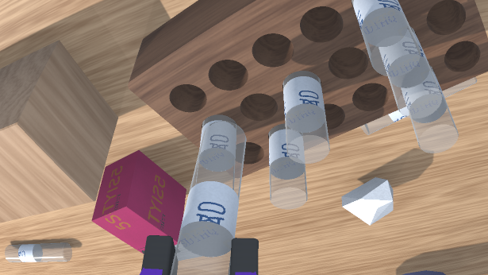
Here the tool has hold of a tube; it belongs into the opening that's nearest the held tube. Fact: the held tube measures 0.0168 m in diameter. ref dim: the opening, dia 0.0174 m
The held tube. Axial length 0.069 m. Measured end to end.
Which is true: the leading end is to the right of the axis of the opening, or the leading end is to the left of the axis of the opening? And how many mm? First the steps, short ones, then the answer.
Leading end at [224, 137], opening at [228, 75]
Gap along the axis ≈ 33.9 mm
Pushed straight in, it lands at [228, 81]
Its miss has a component of 1.0 px to the right
Scale that way ≈ 2.29 px/mm
Offset = 1.0 / 2.29 = 0.4 mm
Answer: 0.4 mm right
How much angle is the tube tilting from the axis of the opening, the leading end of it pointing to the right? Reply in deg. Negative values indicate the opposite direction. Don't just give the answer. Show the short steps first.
Leading end at [224, 137]
50 mm back along its center line: [207, 235]
If it were straight, that would be at [217, 251]
The difference has a component of 10.9 px to the left
At about 3.19 px/mm, that's 10.9 / 3.19 = 3.4 mm
Its rear end leans asin(3.4 / 50) = 4° that way, so its leading end points to the right
Answer: 4
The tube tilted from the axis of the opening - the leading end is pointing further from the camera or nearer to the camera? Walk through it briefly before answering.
If it were straight, the tube would be seen about 47° from end-on
It's seen about 37° from end-on
Its rear end leans 47 - 37 = 10° nearer to the camera, so its leading end points further from the camera
Answer: Further
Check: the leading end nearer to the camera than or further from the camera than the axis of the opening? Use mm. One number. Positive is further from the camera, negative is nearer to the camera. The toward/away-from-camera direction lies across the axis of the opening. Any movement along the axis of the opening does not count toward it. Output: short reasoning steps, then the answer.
Leading end at [224, 137], opening at [228, 75]
Gap along the axis ≈ 33.9 mm
Pushed straight in, it lands at [228, 81]
Its miss has a component of 5.5 px further from the camera
Scale that way ≈ 1.76 px/mm
Offset = 5.5 / 1.76 = 3.1 mm
Answer: 3.1
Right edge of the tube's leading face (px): [244, 139]
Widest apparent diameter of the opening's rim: 40 px
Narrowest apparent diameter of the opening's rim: 31 px
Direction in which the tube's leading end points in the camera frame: [0.08, -0.67, 0.73]
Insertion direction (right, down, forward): [0.02, -0.79, 0.61]
